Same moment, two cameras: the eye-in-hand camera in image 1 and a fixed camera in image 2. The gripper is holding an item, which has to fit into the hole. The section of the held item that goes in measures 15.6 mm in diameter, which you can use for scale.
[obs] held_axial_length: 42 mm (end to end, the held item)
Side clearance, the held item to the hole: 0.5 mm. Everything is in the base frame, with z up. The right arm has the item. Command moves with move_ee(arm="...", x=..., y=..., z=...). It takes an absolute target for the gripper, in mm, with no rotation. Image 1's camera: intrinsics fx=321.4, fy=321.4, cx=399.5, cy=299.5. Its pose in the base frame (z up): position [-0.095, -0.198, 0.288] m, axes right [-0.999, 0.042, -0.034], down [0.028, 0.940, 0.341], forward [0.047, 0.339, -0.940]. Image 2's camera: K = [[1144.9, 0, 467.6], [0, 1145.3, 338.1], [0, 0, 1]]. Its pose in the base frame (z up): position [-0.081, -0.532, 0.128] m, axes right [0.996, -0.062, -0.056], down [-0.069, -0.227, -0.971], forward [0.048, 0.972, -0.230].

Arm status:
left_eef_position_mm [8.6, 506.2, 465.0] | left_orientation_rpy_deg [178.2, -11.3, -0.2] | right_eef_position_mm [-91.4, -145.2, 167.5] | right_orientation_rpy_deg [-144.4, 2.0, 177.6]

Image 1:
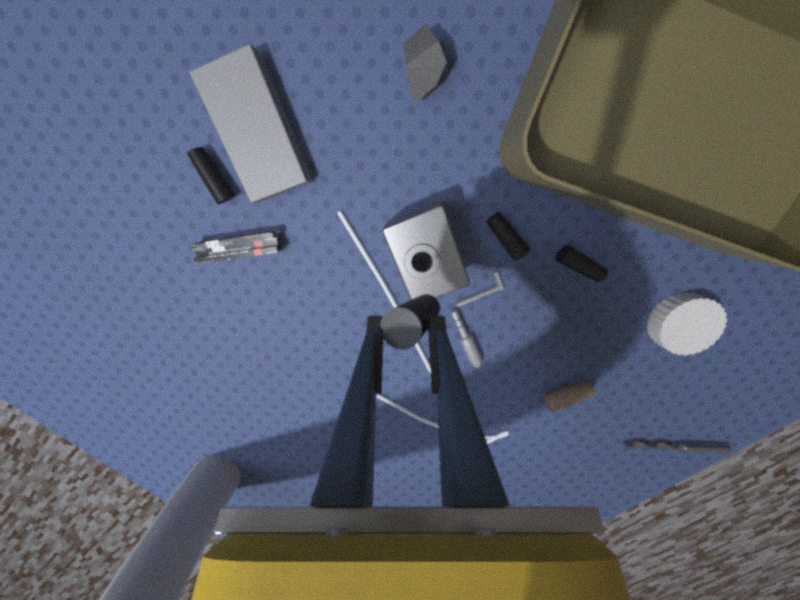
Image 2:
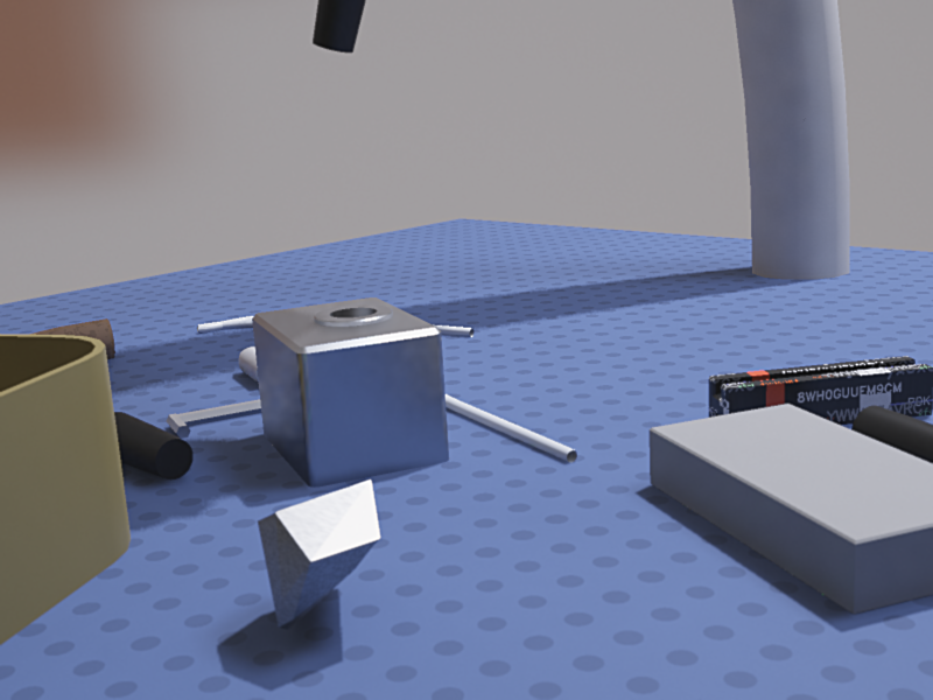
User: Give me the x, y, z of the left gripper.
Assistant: [8.6, 506.2, 465.0]
